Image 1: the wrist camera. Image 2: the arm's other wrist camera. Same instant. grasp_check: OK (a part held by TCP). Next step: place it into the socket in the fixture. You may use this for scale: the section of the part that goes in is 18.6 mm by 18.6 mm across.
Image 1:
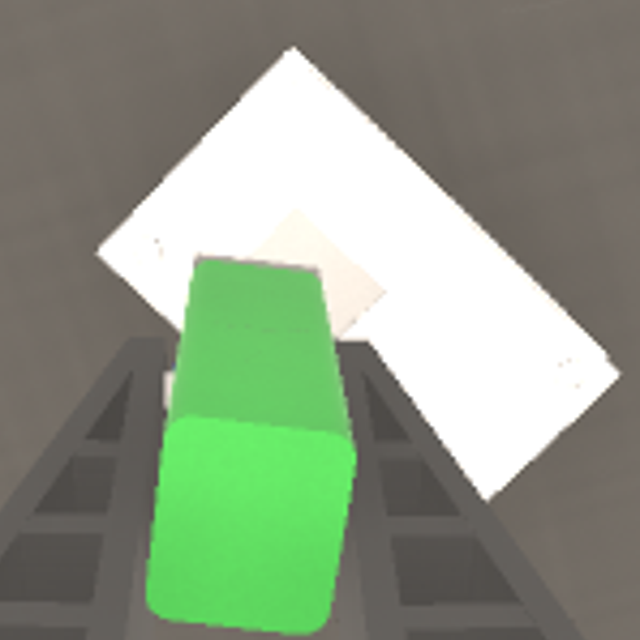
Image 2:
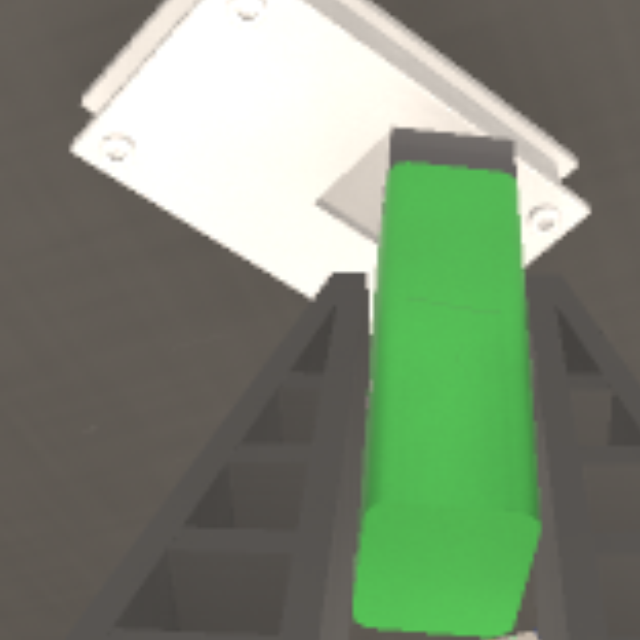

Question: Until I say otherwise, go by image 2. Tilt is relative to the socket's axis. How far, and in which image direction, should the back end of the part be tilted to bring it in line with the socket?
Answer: 5° to the right

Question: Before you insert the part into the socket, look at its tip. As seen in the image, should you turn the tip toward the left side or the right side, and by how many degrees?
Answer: The left side, 5 degrees

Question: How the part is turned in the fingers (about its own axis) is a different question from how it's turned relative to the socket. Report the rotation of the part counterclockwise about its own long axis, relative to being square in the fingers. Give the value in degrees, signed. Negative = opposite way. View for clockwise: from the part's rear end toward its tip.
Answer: -7

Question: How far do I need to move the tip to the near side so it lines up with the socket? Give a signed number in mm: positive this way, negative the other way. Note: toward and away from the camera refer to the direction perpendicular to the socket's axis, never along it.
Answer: -3.2

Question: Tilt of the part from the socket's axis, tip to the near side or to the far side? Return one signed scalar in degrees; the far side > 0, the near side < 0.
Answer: 4

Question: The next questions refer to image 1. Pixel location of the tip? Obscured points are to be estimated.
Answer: (249, 317)

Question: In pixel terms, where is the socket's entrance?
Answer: (298, 292)

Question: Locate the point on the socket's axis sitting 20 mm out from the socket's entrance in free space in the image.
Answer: (291, 321)

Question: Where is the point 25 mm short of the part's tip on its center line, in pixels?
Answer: (249, 368)

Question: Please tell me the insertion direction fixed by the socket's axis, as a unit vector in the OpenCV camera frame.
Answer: [0.12, -0.21, 0.97]

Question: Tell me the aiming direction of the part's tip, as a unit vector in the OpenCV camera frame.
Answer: [0.03, -0.27, 0.96]

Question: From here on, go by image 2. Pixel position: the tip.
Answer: (445, 181)

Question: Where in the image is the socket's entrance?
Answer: (397, 196)

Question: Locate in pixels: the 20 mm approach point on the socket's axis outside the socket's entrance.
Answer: (405, 282)

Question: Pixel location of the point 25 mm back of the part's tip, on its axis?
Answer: (445, 282)

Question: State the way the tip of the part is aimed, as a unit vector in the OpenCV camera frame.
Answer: [0.03, -0.60, 0.80]

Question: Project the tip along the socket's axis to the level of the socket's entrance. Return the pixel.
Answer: (444, 175)

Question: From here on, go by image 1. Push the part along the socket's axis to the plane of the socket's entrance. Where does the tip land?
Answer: (250, 315)

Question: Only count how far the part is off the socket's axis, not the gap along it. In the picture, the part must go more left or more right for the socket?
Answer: More right

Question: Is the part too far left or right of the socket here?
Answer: left
